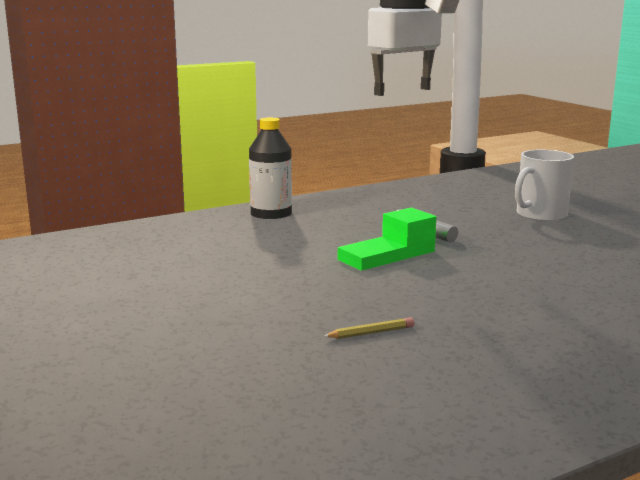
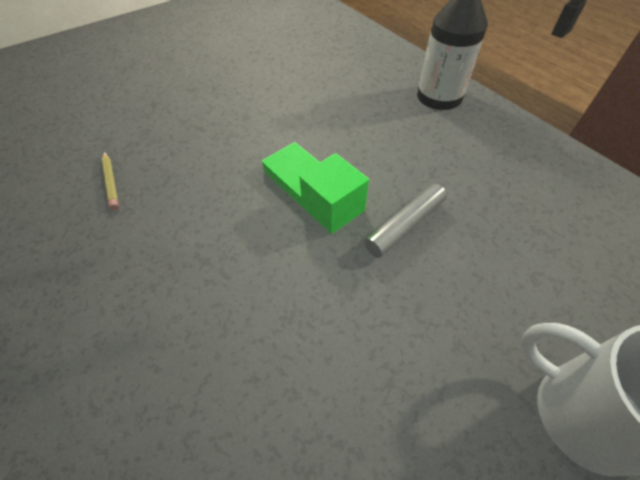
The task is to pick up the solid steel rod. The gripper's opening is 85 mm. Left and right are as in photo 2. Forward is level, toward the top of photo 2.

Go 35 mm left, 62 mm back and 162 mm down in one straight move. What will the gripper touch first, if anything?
Nothing
